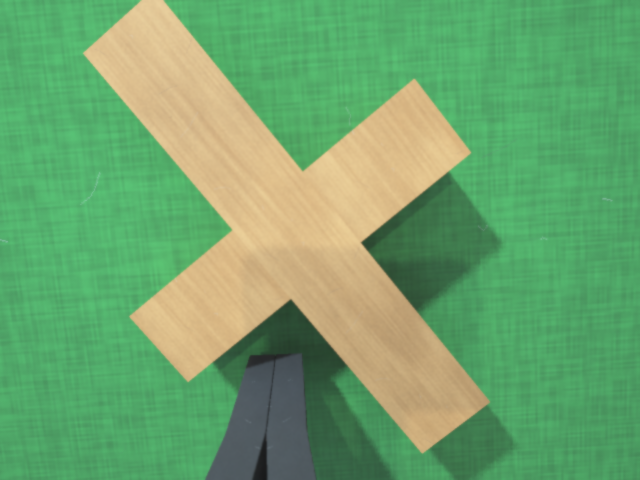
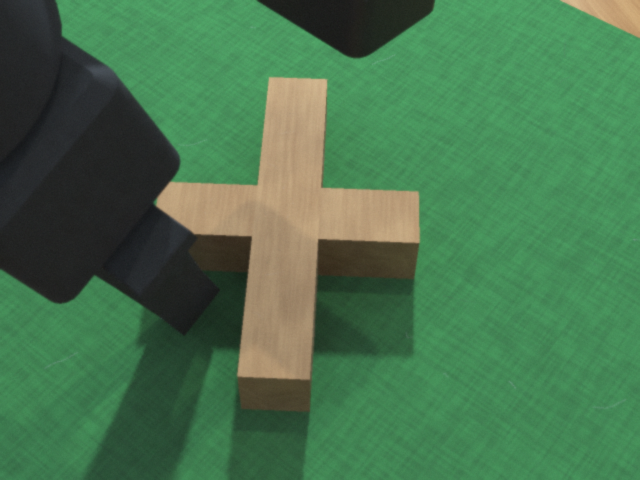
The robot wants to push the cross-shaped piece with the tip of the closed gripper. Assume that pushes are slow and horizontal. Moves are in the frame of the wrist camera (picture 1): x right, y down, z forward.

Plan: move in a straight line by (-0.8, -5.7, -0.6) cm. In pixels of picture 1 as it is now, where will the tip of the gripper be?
(251, 210)

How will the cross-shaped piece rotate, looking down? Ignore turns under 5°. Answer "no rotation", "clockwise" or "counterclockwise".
clockwise
